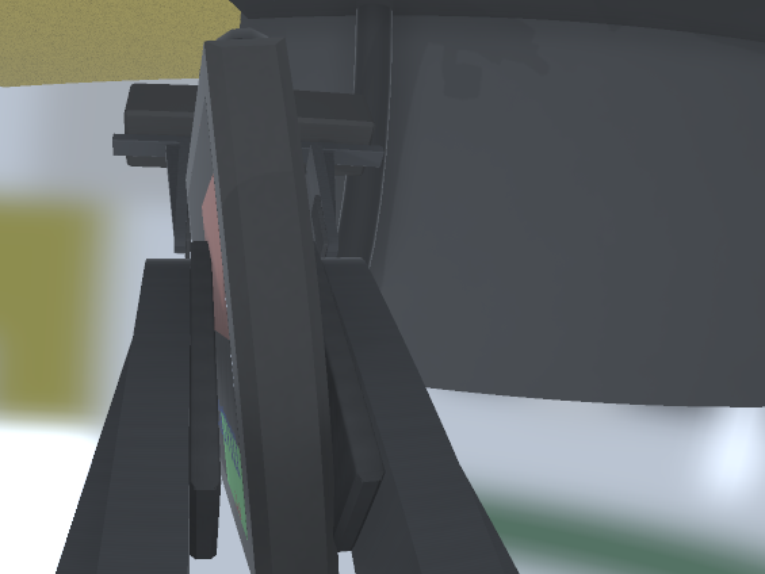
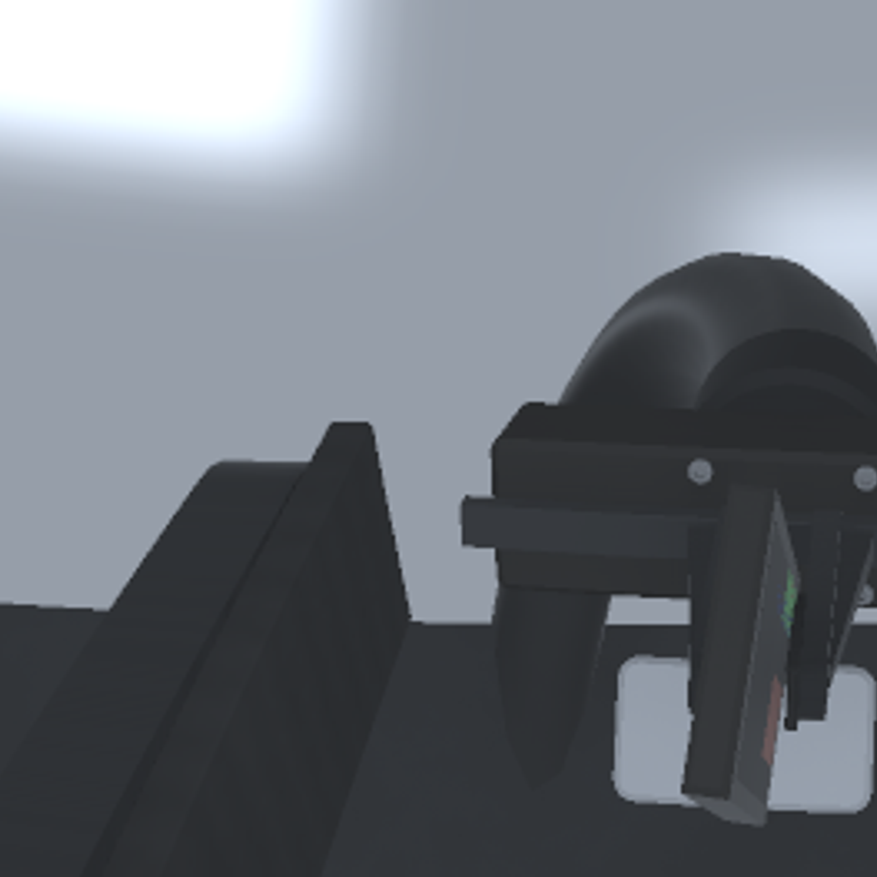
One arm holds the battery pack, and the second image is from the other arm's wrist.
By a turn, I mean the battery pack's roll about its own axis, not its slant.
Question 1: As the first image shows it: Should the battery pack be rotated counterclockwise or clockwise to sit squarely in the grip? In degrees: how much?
5.3° clockwise

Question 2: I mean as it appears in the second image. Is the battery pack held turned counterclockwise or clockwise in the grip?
Clockwise

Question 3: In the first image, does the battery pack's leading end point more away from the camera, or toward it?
Away
